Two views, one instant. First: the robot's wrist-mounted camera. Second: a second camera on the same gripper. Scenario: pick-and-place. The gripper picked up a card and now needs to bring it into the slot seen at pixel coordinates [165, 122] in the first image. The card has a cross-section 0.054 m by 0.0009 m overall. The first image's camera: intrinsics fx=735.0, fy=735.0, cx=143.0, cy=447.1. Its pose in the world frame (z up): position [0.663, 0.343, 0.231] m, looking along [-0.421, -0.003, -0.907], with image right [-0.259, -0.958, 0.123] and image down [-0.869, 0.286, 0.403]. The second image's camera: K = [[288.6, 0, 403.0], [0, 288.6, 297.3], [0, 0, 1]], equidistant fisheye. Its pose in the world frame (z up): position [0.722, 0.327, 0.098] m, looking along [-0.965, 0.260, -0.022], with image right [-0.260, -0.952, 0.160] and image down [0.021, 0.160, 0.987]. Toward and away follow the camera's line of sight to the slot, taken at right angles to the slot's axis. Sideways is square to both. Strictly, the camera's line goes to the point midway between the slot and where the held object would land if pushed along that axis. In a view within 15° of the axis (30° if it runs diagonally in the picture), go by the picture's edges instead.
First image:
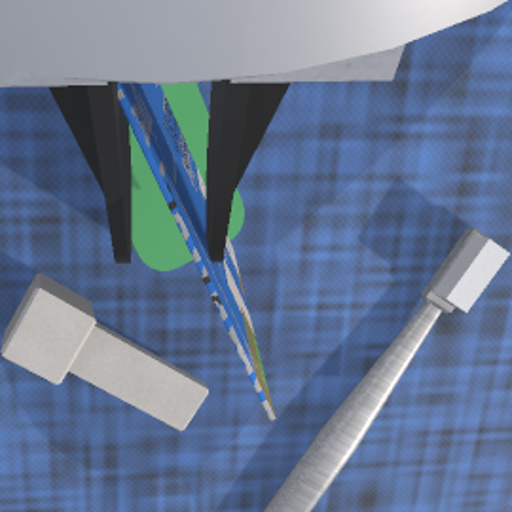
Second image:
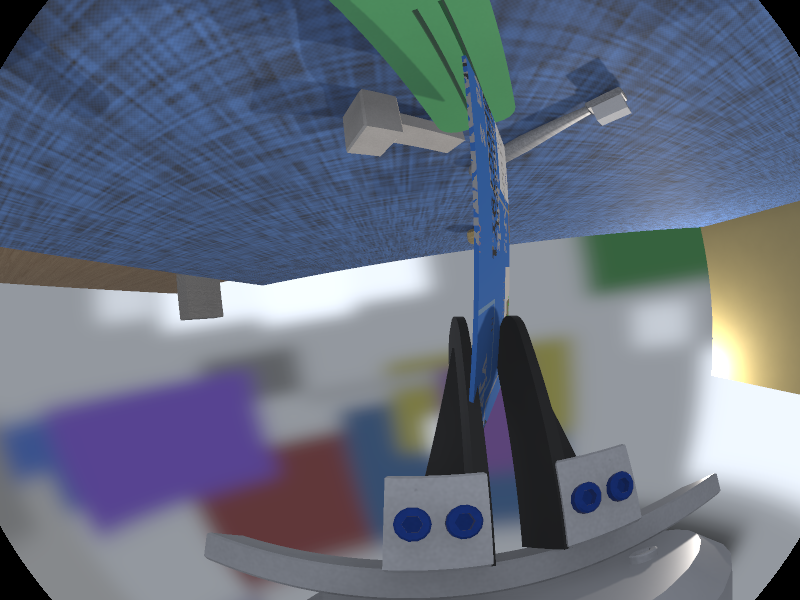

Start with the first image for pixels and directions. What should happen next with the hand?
Swing the card's tail end 9° right and 8° up in the image, pivoting on its tip. Shift the card 2.7 mm left and 5.1 mm up in the image. Then push it straight in.

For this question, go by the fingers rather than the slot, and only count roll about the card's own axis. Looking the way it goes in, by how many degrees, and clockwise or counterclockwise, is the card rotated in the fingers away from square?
It's rotated 26° counterclockwise away from square.

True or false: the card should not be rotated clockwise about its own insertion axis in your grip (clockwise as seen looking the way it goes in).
False
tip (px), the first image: (185, 146)
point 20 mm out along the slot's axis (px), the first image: (179, 122)
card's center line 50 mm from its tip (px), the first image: (191, 197)
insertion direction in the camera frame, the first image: [-0.12, -0.40, 0.91]
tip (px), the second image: (489, 112)
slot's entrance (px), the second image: (471, 69)
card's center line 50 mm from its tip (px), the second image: (497, 288)
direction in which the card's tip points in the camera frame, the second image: [-0.01, -0.99, -0.11]
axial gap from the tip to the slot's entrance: 13.3 mm
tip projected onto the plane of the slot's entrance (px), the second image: (477, 80)
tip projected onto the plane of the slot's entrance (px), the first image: (176, 144)
